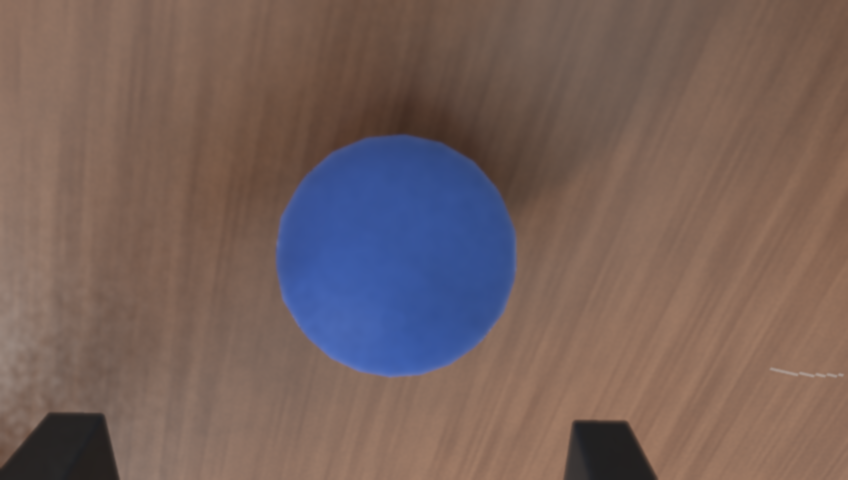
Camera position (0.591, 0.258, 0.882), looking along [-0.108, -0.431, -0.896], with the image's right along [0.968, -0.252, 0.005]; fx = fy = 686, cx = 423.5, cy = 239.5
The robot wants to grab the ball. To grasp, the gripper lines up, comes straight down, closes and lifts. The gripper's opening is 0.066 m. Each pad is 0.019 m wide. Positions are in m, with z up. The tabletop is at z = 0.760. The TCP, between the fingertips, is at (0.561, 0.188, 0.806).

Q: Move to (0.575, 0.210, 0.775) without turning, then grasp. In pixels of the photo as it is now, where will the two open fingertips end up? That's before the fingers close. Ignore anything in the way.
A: (204, 224) and (589, 232)

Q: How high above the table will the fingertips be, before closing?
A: 0.015 m

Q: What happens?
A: It's held firmly, and lifts cleanly.
